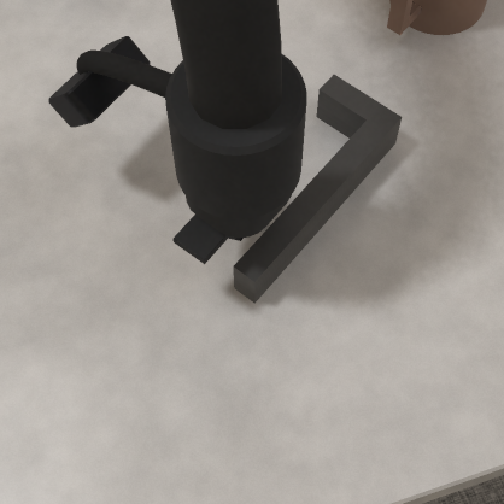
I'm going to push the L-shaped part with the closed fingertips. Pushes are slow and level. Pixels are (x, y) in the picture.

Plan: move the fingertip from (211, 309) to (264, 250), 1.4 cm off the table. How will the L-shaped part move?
It slides along with almost no turn.
